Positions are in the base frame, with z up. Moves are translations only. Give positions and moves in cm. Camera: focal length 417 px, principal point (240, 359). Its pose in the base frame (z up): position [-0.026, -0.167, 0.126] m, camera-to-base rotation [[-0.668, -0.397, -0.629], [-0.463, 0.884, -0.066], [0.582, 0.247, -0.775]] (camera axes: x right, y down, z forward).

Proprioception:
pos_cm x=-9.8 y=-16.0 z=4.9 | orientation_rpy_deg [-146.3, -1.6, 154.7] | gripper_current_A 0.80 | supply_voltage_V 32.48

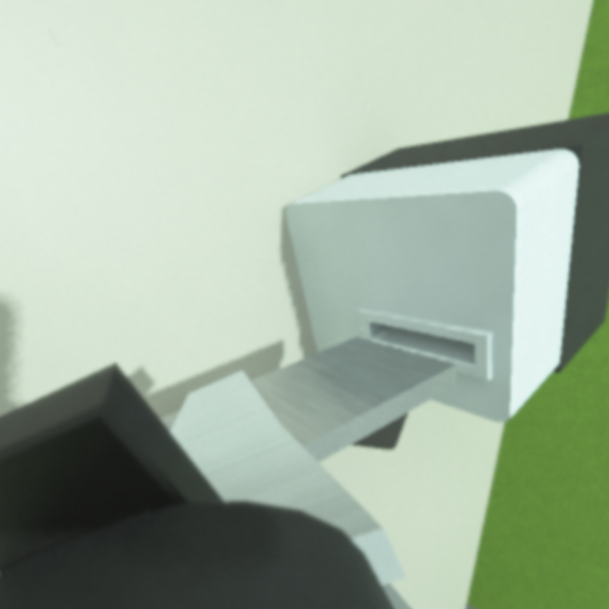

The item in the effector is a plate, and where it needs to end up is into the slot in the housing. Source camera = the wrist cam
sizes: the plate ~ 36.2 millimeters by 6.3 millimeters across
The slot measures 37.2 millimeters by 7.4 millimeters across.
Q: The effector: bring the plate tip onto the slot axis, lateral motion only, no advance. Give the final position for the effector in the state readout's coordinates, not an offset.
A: x=-10.0 y=-15.9 z=4.6
